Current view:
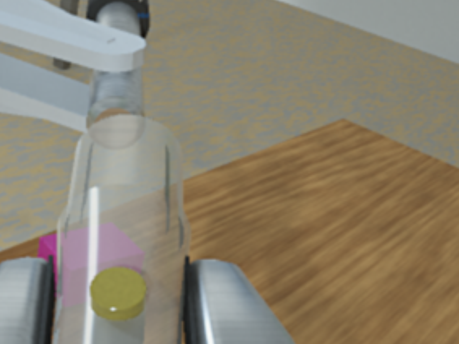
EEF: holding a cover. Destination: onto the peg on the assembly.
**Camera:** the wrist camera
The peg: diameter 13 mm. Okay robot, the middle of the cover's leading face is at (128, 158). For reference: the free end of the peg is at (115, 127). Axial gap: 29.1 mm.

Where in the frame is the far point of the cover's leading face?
(128, 198)
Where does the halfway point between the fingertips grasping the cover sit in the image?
(118, 273)
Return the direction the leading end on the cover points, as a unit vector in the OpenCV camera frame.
[0.04, -0.71, 0.70]
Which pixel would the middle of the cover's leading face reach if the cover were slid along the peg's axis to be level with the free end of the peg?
(128, 89)
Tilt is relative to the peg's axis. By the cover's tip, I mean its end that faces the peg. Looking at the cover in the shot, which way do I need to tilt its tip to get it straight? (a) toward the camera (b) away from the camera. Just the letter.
b
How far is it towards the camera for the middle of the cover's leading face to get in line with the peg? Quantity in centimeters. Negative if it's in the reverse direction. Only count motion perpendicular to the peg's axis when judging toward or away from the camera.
-0.88
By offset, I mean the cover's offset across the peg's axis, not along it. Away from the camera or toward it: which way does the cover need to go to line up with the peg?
away
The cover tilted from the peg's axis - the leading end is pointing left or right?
Right
